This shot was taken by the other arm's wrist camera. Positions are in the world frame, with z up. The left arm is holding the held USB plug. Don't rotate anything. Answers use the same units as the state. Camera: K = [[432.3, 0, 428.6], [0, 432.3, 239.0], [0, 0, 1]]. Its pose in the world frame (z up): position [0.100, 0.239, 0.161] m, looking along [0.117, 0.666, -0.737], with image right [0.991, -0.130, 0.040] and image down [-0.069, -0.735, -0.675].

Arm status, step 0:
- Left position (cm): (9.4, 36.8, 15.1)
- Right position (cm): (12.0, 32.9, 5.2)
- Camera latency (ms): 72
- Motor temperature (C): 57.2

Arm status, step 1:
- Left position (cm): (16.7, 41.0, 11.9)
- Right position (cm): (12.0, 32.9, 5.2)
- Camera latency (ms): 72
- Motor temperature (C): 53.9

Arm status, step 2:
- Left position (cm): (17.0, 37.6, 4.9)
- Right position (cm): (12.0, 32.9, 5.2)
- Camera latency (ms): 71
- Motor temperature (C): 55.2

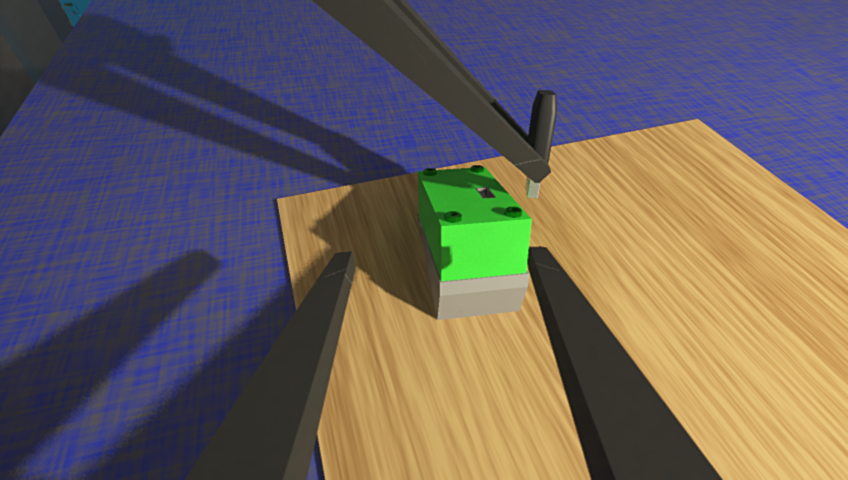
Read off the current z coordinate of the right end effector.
5.2 cm
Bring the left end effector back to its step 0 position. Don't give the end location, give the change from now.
(-7.6, -0.8, 10.2)
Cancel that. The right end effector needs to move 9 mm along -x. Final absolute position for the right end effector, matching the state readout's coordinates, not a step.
(11.1, 32.9, 5.2)
